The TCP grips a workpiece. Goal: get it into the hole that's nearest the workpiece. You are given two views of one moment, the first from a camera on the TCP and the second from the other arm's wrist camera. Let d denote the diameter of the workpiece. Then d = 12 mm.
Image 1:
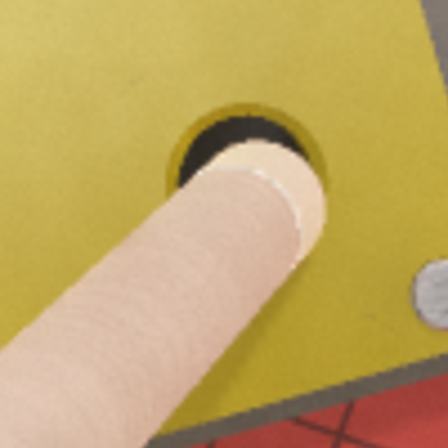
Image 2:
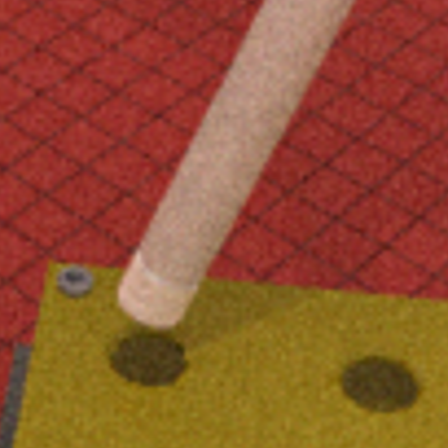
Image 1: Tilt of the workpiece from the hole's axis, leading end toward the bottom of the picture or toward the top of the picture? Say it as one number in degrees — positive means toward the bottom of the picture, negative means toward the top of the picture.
-10

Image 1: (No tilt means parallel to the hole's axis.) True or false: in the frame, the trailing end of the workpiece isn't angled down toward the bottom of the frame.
False

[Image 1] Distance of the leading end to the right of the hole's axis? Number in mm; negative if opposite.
1.1

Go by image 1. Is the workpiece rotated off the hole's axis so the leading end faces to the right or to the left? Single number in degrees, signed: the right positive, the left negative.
17

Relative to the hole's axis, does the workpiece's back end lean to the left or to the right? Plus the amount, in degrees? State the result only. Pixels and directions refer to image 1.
17° left
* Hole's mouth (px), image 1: (246, 184)
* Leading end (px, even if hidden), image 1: (263, 202)
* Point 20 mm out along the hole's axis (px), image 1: (256, 203)
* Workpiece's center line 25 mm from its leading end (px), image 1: (190, 278)
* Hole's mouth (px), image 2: (149, 354)
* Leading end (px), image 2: (148, 305)
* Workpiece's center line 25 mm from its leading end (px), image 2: (203, 200)
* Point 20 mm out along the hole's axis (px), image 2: (154, 273)
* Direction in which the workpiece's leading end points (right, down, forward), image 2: [-0.32, 0.76, 0.57]
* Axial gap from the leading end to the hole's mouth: 11.1 mm
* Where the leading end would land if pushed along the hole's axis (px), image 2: (145, 350)
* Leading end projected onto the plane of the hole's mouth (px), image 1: (258, 192)

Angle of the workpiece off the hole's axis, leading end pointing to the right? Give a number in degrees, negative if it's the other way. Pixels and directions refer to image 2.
-19

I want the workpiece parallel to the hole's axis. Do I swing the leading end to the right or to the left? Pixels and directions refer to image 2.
Right
